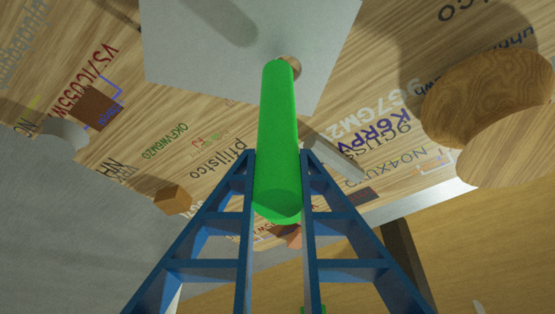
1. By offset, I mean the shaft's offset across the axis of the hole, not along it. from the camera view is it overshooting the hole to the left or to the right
to the left
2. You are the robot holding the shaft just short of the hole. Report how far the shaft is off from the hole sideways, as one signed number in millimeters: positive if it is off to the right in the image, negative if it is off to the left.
-4.5 mm
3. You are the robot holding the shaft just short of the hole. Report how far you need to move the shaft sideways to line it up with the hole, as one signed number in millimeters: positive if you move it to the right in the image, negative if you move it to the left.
+4.5 mm
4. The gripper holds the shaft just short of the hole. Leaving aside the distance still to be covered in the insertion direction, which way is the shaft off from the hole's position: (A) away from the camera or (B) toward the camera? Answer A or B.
B
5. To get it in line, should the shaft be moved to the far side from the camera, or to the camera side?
To the far side from the camera, 4.2 mm.
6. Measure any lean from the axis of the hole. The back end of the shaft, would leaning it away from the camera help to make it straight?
Yes
